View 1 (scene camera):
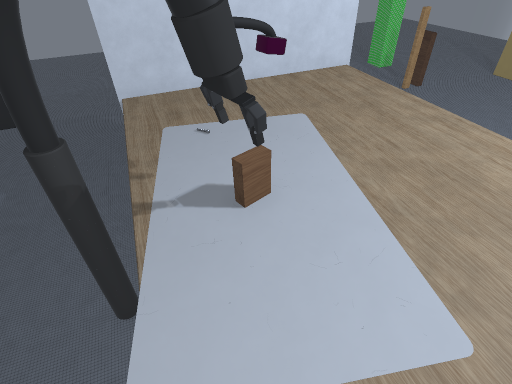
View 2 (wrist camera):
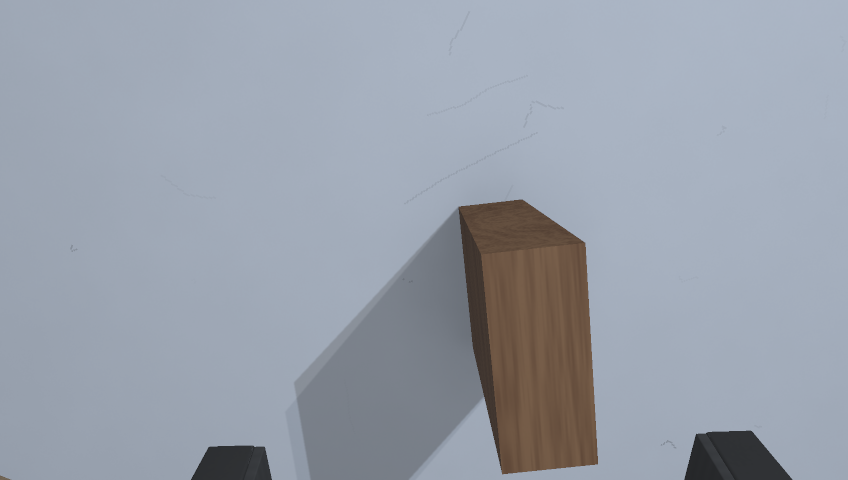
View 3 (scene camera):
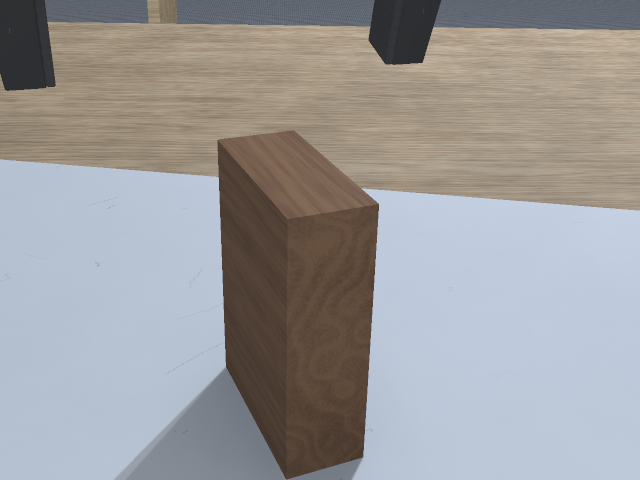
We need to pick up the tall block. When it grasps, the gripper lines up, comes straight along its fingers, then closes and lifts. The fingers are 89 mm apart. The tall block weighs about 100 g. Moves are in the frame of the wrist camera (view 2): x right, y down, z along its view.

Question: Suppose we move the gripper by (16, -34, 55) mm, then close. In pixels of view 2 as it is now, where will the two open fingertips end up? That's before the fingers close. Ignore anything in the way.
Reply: (370, 287) and (653, 278)

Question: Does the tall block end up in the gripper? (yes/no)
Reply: yes
